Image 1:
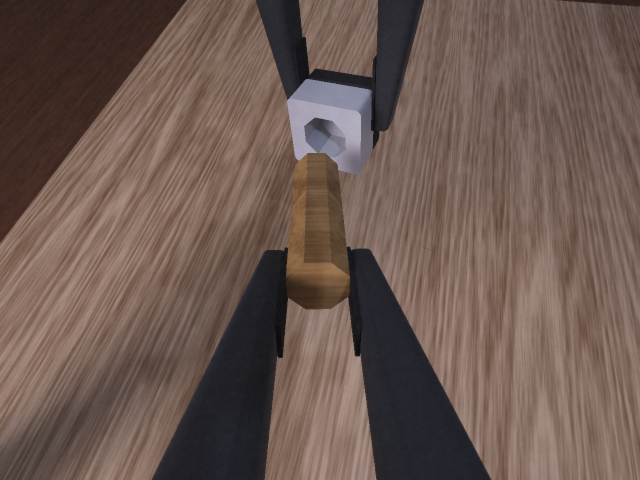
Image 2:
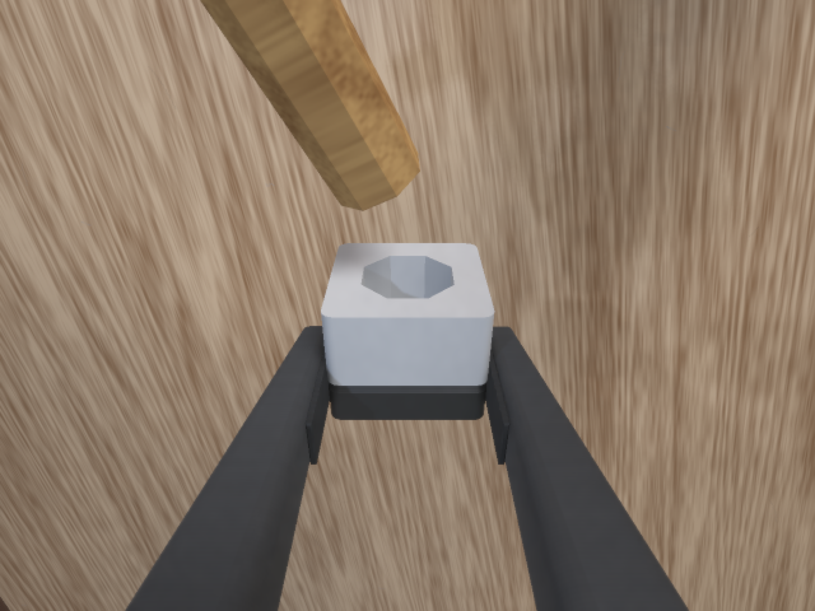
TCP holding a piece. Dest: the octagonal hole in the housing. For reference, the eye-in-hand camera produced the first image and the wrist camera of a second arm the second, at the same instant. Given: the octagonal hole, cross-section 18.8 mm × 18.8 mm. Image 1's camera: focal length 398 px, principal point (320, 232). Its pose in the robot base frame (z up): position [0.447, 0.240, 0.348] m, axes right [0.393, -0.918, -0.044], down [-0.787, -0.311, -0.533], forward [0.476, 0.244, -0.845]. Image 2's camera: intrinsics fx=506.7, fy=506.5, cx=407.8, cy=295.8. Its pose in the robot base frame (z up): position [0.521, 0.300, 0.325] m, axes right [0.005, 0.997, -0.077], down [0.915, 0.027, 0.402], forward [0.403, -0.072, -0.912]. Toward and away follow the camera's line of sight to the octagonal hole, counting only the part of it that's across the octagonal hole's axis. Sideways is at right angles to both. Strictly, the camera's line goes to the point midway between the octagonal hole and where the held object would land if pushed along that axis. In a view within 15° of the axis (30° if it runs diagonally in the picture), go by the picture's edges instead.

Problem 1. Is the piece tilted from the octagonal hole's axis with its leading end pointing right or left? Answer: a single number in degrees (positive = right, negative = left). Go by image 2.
+26

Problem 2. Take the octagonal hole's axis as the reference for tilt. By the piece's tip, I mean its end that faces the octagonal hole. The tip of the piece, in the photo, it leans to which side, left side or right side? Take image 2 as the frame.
right

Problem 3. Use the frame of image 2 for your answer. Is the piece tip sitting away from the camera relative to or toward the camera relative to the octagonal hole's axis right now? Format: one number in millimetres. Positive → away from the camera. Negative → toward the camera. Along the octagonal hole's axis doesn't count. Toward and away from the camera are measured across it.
+0.8

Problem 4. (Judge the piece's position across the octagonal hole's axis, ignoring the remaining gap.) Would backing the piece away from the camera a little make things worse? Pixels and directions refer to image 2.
Yes

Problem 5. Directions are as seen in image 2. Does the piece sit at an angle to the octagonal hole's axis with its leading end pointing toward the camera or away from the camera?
Away

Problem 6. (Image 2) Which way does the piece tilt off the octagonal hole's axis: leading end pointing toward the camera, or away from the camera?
Away
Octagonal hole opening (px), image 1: (324, 138)
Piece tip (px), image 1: (316, 172)
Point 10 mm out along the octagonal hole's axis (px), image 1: (315, 152)
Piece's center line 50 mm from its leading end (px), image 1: (317, 251)
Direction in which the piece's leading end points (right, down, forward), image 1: [-0.01, -0.58, 0.81]
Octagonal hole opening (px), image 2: (407, 275)
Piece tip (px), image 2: (379, 178)
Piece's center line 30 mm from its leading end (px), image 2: (287, 23)
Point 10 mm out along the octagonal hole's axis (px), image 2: (407, 231)
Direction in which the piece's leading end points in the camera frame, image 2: [0.42, 0.63, 0.65]
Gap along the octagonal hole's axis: 20.3 mm
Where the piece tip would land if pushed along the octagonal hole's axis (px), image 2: (382, 274)
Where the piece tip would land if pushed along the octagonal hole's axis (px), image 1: (336, 142)
